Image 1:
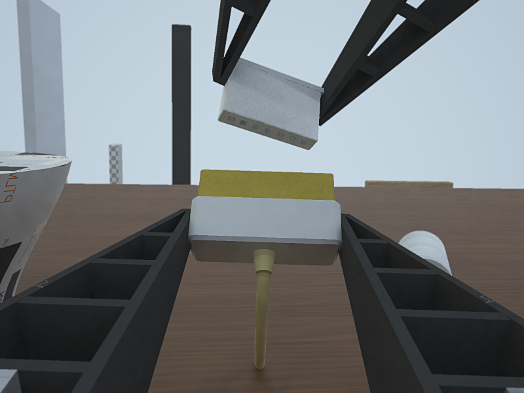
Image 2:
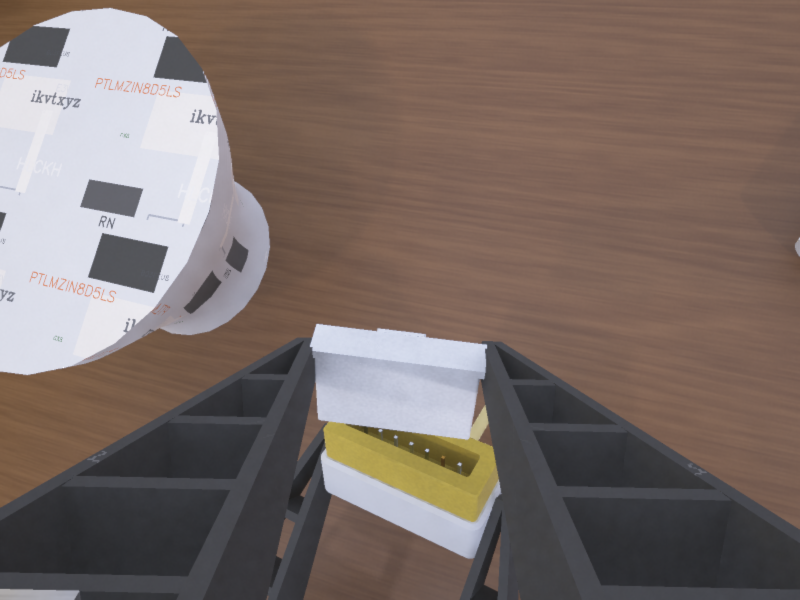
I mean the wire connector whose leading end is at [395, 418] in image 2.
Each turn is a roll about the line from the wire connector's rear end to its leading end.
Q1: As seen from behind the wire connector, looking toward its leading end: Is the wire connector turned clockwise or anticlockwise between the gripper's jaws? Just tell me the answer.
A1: clockwise

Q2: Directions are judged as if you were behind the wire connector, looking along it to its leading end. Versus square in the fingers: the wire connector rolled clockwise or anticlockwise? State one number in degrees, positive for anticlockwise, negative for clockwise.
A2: -7

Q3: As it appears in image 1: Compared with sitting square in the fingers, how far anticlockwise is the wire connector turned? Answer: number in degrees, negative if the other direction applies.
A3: +7

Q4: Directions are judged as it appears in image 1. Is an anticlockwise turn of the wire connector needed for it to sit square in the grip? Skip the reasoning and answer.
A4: no
